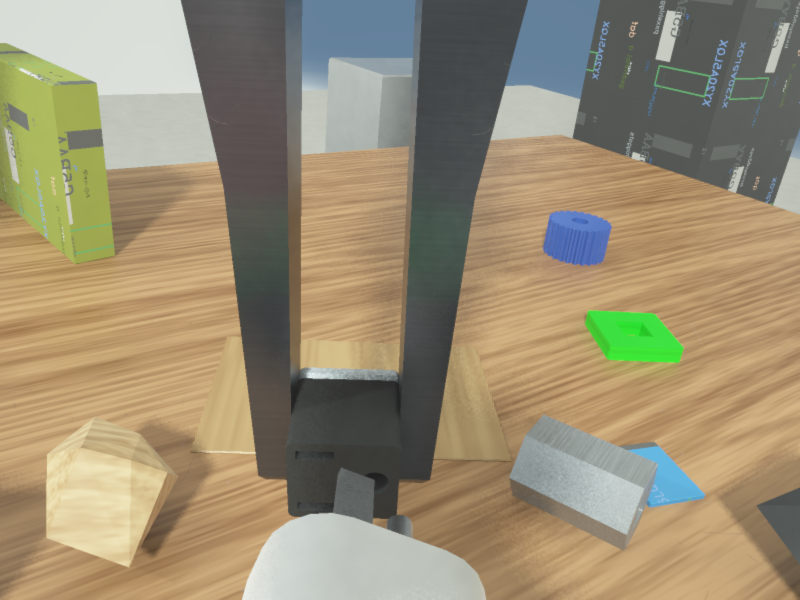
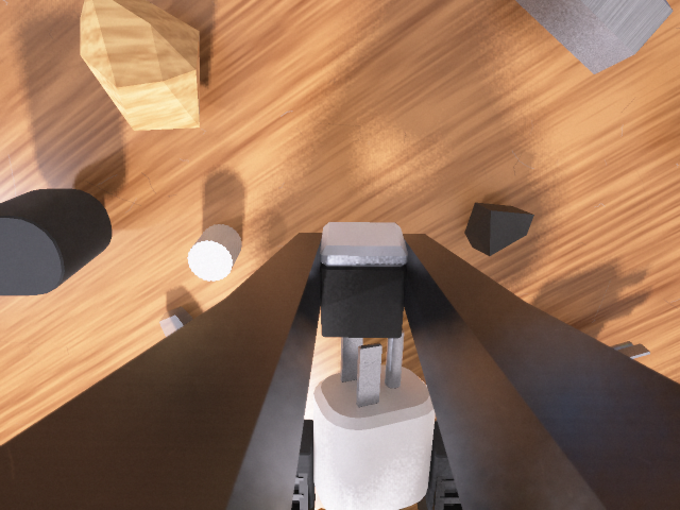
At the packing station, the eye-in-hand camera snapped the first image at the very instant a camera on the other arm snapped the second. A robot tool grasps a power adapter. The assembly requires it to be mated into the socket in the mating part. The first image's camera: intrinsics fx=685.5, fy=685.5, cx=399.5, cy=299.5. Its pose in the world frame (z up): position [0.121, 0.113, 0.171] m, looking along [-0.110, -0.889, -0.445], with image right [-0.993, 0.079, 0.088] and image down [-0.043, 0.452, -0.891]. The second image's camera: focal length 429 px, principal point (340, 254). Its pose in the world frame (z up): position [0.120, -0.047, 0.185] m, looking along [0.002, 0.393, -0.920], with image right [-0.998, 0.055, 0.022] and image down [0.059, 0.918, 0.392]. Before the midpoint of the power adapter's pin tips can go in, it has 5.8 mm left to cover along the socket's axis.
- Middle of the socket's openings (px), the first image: (342, 482)
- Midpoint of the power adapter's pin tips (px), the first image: (369, 513)
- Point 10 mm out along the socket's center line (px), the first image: (339, 524)
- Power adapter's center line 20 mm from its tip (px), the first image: (364, 597)
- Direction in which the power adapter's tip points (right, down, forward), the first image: [-0.01, -0.35, 0.94]
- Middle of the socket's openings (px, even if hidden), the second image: (360, 317)
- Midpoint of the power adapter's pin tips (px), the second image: (377, 331)
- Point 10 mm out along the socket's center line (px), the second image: (359, 346)
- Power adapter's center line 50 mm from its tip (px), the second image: (370, 474)
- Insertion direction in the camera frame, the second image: [0.00, -0.90, -0.44]
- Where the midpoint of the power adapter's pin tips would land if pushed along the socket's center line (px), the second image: (378, 314)
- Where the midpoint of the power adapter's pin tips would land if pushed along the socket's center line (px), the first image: (369, 489)

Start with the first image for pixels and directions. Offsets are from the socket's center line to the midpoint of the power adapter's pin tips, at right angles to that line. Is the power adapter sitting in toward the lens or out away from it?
out

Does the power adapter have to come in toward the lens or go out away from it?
in

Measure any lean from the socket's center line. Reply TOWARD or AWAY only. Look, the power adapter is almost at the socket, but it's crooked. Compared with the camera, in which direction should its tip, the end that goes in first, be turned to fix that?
TOWARD

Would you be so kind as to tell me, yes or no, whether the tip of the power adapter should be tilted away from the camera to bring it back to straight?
No

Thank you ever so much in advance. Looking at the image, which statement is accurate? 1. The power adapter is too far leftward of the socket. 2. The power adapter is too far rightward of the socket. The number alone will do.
2

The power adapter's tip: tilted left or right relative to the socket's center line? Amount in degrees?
Right, 1 deg

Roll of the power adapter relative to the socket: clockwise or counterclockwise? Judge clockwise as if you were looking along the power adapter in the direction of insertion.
Clockwise

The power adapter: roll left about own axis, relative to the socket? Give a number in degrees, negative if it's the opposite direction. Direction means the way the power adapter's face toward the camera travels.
-21

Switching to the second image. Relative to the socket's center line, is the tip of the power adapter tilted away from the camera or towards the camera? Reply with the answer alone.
Away

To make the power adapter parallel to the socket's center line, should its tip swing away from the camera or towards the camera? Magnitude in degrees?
Towards, 9 deg
